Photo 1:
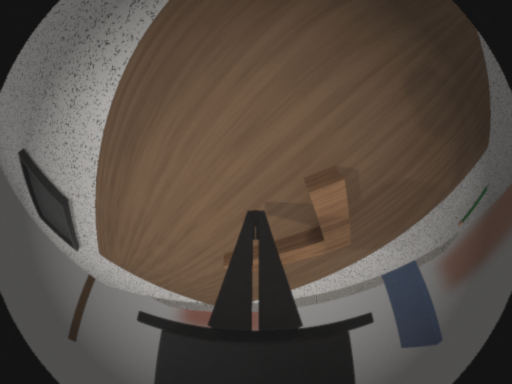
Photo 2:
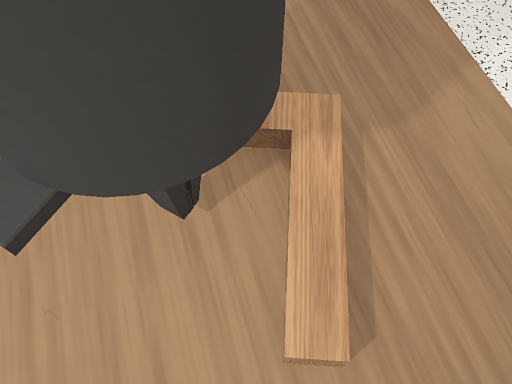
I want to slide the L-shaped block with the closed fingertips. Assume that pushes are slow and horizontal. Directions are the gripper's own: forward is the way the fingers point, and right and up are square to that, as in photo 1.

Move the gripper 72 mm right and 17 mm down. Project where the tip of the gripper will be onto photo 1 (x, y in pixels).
(340, 227)

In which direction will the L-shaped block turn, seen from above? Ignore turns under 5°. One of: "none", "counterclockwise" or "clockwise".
clockwise
